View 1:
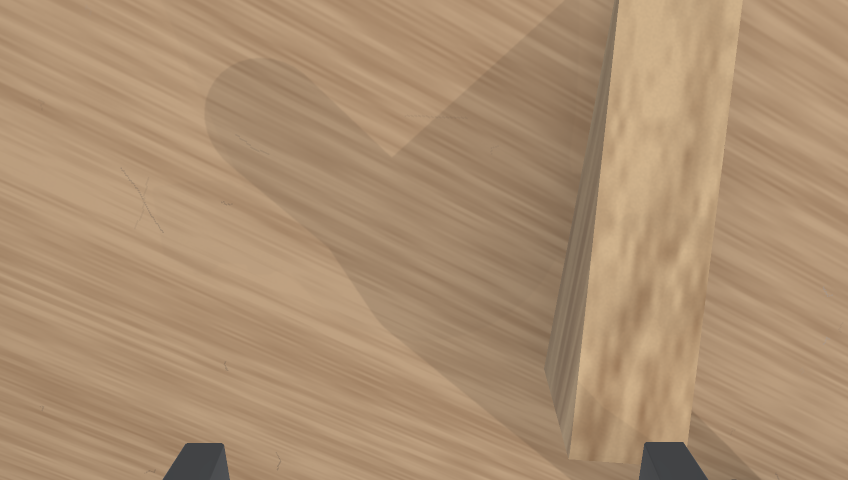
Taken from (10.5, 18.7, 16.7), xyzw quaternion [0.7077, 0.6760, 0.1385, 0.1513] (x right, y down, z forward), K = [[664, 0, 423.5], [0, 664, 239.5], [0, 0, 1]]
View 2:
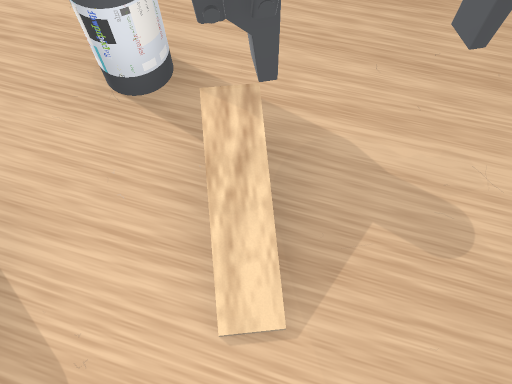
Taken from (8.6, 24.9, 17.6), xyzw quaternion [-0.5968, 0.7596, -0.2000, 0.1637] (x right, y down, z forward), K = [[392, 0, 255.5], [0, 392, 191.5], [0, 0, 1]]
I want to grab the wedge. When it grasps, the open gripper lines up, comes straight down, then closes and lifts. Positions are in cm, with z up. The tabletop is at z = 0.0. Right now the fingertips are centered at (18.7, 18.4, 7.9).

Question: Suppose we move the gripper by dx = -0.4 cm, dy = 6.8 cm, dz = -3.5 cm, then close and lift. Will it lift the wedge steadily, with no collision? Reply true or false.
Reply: false
